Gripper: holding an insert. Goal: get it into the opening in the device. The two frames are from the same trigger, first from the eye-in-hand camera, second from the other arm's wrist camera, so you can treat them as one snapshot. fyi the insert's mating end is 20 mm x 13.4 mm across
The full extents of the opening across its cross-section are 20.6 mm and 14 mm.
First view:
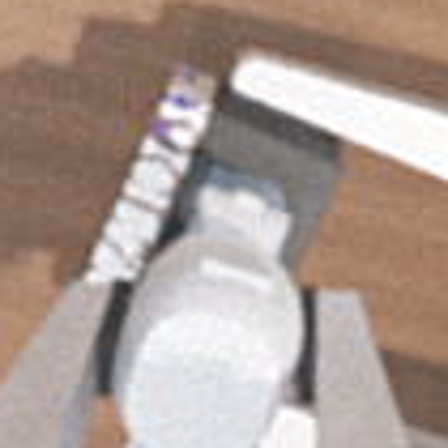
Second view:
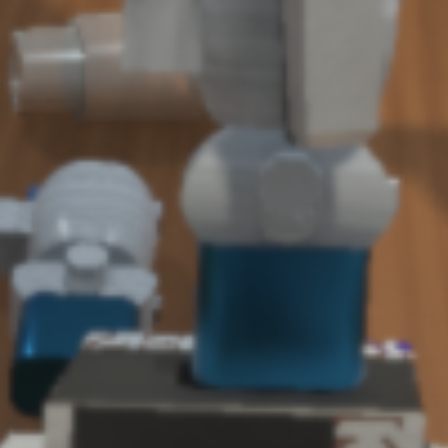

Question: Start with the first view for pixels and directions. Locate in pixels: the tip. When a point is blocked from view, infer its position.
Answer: (225, 233)
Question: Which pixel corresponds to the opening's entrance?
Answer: (213, 238)
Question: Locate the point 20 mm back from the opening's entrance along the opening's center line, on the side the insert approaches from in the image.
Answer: (206, 288)
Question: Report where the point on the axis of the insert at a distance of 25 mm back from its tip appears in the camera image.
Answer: (216, 293)
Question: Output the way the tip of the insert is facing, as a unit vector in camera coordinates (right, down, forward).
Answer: [-0.02, -0.11, 0.99]
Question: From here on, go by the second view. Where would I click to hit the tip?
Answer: (277, 372)
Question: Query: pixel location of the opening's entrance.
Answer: (264, 372)
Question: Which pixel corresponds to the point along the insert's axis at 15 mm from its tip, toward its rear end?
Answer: (283, 246)
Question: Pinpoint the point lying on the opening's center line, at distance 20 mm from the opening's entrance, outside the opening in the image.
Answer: (270, 205)
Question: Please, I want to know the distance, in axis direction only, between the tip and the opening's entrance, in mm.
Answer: 0.4
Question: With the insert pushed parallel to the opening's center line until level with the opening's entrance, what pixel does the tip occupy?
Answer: (277, 375)
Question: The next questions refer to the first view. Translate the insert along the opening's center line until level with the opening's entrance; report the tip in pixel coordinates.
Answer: (225, 232)
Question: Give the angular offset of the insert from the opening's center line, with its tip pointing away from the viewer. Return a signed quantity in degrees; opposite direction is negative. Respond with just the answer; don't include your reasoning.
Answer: 1
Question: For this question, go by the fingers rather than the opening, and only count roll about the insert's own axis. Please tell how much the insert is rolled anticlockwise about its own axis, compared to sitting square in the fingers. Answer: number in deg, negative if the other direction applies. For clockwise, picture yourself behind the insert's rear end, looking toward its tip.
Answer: -17
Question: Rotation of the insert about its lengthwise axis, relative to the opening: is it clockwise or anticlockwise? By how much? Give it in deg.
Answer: 5° anticlockwise
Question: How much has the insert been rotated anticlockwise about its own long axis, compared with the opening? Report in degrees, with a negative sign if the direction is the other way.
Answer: 5
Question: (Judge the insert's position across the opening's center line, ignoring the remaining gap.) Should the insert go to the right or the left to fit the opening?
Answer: It should go to the left.
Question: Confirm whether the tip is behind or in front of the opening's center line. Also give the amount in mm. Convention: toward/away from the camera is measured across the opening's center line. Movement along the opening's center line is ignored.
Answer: 1.1 mm in front
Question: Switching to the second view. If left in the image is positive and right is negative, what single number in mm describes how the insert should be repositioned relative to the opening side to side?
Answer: +1.5 mm
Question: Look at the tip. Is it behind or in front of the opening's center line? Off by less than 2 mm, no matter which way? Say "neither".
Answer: neither
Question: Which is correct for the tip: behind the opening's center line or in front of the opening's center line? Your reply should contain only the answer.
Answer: In front
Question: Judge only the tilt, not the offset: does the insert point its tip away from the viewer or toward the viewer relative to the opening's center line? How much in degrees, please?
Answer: 1° toward
